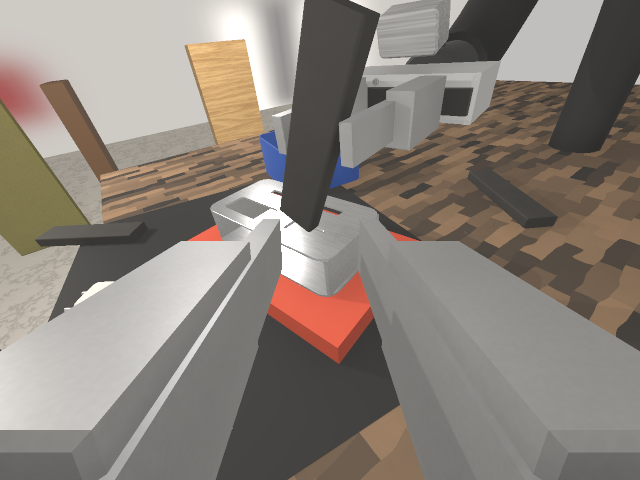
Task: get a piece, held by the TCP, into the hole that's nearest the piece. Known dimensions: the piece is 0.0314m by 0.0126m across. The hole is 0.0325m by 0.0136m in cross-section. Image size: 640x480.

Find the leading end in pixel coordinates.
(299, 217)
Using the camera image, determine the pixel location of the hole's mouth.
(303, 229)
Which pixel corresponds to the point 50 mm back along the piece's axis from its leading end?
(310, 163)
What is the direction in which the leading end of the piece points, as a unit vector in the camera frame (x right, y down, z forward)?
[-0.20, 0.62, 0.76]
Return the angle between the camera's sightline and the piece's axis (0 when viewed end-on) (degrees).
43.9 deg
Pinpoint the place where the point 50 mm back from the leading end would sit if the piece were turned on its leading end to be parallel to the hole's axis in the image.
(288, 152)
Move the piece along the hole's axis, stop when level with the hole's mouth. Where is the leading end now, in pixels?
(301, 231)
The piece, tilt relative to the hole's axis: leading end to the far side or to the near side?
Far side
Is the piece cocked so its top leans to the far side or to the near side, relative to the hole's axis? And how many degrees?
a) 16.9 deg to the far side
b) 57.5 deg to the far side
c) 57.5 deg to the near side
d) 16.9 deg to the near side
d
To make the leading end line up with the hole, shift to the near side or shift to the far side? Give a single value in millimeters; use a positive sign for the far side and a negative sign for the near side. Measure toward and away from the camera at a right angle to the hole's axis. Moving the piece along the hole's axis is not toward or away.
2
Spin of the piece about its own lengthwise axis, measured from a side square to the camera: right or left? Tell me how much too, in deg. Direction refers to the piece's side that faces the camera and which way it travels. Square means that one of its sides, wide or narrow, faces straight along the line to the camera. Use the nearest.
Left, 34.2 deg
